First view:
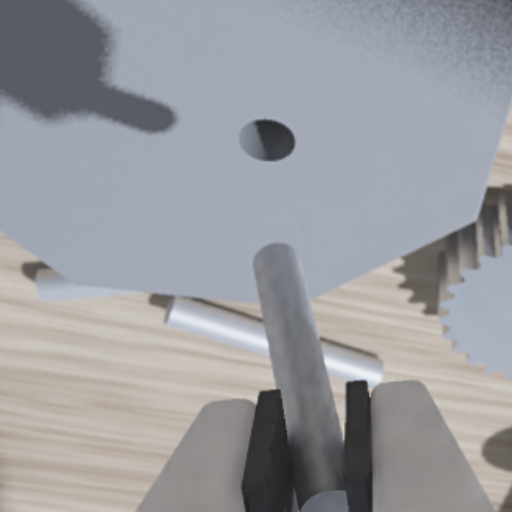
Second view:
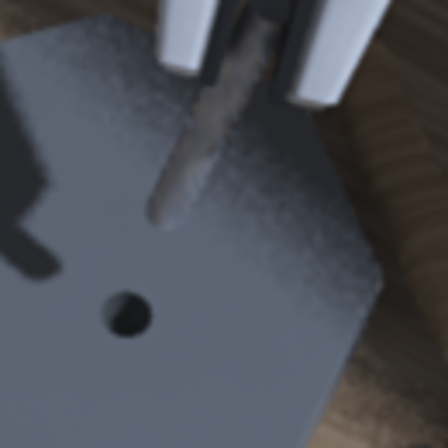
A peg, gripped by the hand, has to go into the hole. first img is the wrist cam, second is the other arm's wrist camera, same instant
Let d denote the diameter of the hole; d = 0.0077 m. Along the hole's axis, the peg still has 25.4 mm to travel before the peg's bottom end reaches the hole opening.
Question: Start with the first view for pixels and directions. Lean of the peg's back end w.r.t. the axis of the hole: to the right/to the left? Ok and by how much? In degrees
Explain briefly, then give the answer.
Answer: Tip at (276, 262)
30 mm back along its center line: (313, 431)
If it were straight, that would be at (258, 475)
The difference has a component of 49.0 px to the right
At about 9.82 px/mm, that's 49.0 / 9.82 = 5.0 mm
Its back end leans asin(5.0 / 30) = 10° that way, so its tip points to the left
=> 10° right
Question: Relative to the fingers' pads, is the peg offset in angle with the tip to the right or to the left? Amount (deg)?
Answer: 8° left
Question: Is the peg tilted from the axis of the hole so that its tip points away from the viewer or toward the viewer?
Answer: Away
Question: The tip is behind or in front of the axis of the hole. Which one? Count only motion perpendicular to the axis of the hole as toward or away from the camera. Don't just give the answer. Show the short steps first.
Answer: The first view: tip at (276, 262), hole at (267, 140)
The second view: tip at (164, 214), hole at (126, 314)
Let g be the gap along the axis, d the offset away from the first view's camera, and s the offset to the right in the first view
s ≈ 2.6 mm
In the first view it looks 14.3 mm out along the axis: 0.67 g + 0.74 d - 0.01 s = 14.3
In the second view it looks 14.1 mm out along the axis: 0.47 g - 0.83 d - 0.31 s = 14.1
Solving: g = 25.4 mm, d = -3.6 mm
=> In front
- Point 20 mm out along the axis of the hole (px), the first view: (256, 248)
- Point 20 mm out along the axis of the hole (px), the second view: (133, 247)
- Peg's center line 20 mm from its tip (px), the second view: (212, 119)
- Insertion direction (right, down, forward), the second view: [-0.01, 0.42, 0.91]
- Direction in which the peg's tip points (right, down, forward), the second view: [-0.26, 0.52, 0.81]
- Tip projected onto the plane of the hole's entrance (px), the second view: (153, 301)
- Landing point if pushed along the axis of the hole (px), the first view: (288, 122)
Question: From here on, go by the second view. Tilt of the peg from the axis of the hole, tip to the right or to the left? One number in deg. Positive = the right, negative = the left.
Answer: -14
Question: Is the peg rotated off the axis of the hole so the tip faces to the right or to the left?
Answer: Left
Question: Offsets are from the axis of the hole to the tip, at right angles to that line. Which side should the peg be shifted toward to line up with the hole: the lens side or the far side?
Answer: the lens side
